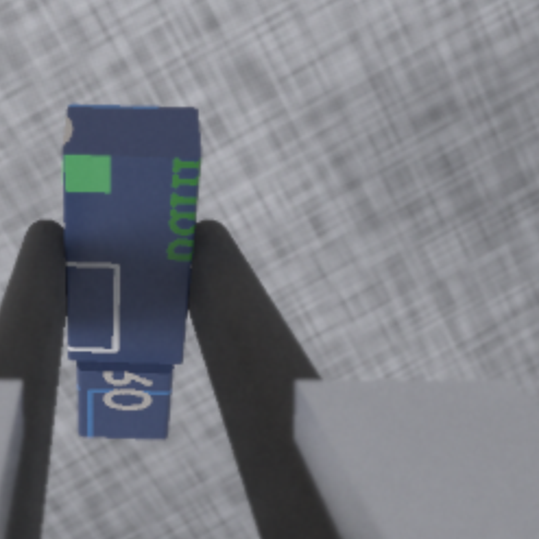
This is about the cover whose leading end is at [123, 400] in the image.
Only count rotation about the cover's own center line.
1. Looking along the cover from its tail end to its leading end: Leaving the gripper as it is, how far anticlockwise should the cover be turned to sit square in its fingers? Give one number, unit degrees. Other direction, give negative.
2
